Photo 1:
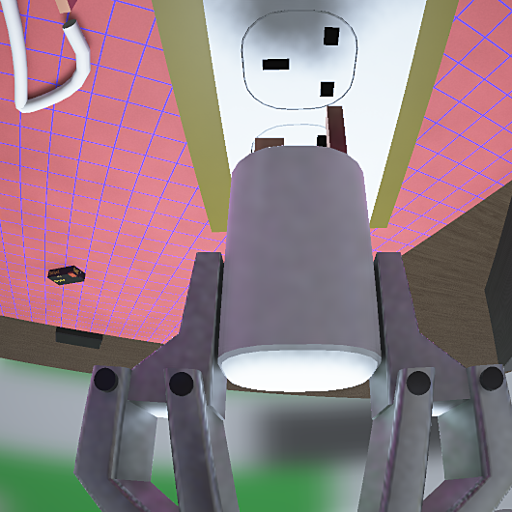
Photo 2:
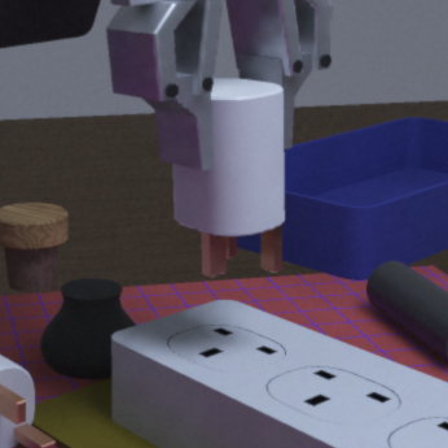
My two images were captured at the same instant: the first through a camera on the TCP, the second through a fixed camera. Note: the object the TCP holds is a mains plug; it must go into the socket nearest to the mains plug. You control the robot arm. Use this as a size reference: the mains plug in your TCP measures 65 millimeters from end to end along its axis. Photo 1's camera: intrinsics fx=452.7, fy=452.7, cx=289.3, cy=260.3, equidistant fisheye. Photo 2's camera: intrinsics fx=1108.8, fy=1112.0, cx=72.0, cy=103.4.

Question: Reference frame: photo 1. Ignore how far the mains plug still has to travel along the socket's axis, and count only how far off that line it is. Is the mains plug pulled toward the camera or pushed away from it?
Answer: pushed
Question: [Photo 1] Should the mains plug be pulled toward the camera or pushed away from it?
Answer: pulled
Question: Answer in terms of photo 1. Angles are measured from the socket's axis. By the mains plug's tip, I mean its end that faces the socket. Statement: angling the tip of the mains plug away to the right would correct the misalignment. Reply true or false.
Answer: false
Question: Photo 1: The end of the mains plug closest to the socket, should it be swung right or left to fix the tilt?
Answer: It should be swung left.
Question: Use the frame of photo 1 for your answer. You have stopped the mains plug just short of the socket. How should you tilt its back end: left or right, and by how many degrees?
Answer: Right, 2°
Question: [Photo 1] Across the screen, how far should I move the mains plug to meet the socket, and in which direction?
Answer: 2.3 mm to the right
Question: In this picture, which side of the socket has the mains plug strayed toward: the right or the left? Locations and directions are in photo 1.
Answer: It has strayed toward the left.
